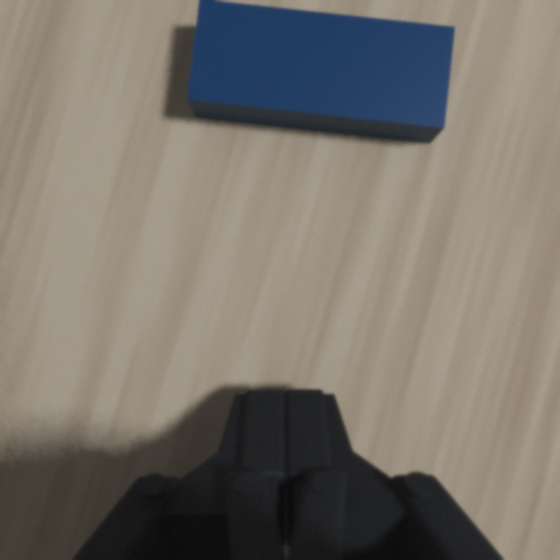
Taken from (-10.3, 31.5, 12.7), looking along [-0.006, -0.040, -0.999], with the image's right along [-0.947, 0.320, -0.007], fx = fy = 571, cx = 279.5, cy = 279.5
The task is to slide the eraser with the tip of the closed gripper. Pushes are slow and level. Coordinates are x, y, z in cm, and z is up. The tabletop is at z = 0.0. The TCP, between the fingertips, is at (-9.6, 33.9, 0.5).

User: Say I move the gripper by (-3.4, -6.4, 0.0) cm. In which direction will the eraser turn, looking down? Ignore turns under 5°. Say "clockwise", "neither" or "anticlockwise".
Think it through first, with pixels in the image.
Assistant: The push goes from (285, 424) to (340, 90).
In the image, it goes mostly up.
The center of mass is at (319, 74).
The push's line passes right of the center of mass.
Pushing up, right of the center of mass, turns it counterclockwise.
Answer: anticlockwise
